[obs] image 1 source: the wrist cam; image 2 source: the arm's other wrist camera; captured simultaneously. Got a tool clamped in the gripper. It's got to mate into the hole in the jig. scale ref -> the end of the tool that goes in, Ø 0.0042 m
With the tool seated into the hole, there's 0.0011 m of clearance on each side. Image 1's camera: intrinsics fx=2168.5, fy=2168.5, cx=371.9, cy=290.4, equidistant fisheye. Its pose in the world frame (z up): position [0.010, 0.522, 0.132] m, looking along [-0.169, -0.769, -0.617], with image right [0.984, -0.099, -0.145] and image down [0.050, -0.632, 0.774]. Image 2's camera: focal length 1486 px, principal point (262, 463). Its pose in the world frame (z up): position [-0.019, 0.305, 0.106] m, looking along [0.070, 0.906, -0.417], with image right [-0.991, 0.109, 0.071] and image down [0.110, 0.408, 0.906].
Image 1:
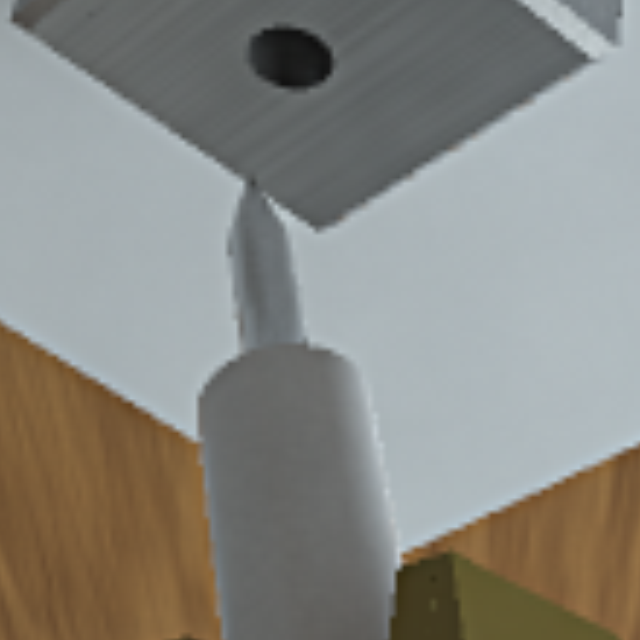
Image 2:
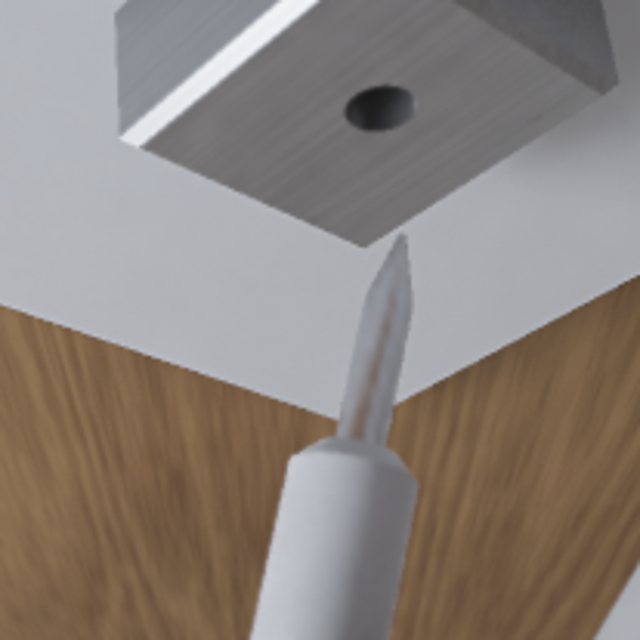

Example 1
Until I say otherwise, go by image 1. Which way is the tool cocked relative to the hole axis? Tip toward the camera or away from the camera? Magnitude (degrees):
Away, 12°
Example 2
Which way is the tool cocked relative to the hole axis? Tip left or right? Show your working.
Tip at (249, 181)
30 mm back along its center line: (298, 506)
If it were straight, that would be at (160, 550)
The difference has a component of 122.3 px right
At about 16.8 px/mm, that's 122.3 / 16.8 = 7.3 mm
Its back end leans asin(7.3 / 30) = 14° that way, so its tip points left
Answer: Left
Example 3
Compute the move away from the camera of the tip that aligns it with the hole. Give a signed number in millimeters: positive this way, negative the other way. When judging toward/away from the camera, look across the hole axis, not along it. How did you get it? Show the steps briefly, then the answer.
Image 1: tip at (249, 181), hole at (290, 58)
Image 2: tip at (402, 234), hole at (380, 109)
Let g be the gap along the axis, d the offset away from image 1's camera, and s the offset to the right in image 1
s ≈ -0.7 mm
In image 1 it looks 8.9 mm out along the axis: 0.72 g + 0.69 d = 8.9
In image 2 it looks 10.6 mm out along the axis: 0.79 g - 0.57 d - 0.2 s = 10.6
Solving: g = 12.9 mm, d = -0.5 mm
Answer: 0.5
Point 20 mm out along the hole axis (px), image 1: (239, 269)
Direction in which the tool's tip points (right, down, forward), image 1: [-0.14, -0.67, 0.73]
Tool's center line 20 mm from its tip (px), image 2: (357, 454)
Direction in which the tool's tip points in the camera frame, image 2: [0.21, -0.94, 0.26]
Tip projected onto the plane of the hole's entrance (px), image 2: (386, 113)
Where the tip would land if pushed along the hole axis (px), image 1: (281, 50)
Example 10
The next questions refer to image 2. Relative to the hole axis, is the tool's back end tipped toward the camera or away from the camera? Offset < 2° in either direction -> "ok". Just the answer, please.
Away
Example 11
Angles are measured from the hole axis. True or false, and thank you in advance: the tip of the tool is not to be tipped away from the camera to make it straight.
False
